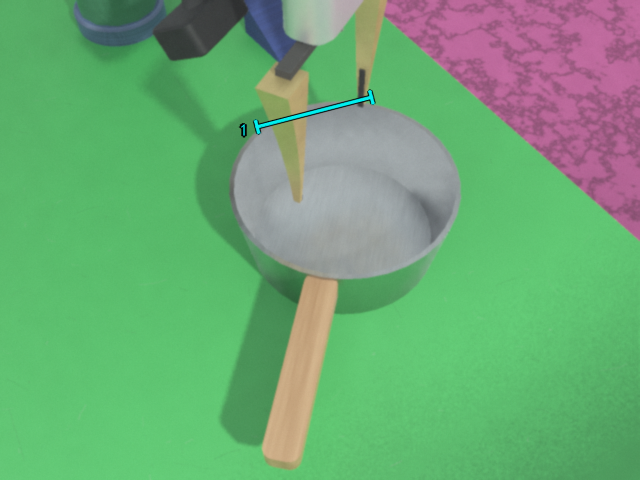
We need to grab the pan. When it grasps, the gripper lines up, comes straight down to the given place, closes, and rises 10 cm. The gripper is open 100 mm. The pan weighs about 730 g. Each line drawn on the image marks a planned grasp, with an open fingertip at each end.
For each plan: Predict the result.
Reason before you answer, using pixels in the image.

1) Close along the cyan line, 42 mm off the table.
Open fingertips: (257, 126) and (371, 97)
Way in: clear.
Between the pads: nothing. They close 11 mm to the side of it.
Answer: The fingers miss it, and close on air.
